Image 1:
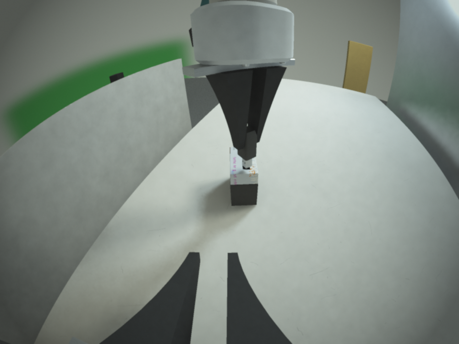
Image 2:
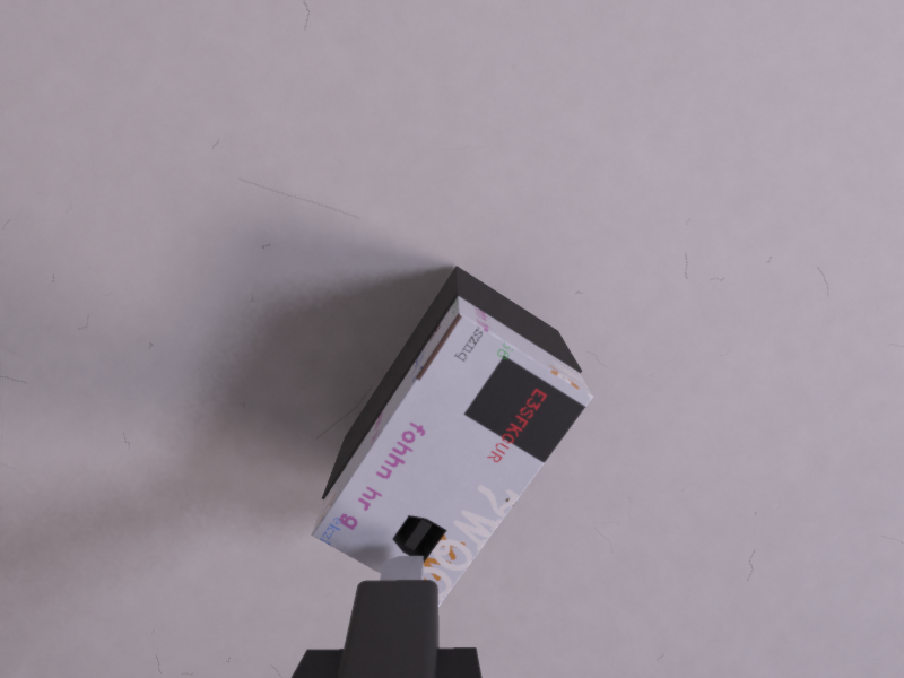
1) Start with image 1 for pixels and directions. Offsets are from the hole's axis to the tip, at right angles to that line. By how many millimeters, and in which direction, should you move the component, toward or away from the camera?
4.7 mm away from the camera
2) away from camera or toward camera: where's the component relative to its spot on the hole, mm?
toward camera, 4.7 mm
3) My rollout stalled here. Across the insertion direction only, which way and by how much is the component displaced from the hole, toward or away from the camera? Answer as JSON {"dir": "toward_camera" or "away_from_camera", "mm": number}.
{"dir": "toward_camera", "mm": 4.7}
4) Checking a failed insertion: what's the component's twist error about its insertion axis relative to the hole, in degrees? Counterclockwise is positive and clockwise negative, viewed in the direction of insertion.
33°
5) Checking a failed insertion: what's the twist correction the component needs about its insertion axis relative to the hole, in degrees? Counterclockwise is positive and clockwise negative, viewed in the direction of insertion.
-33°
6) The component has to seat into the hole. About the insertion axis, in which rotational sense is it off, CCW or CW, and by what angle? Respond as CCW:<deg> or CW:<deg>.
CCW:33
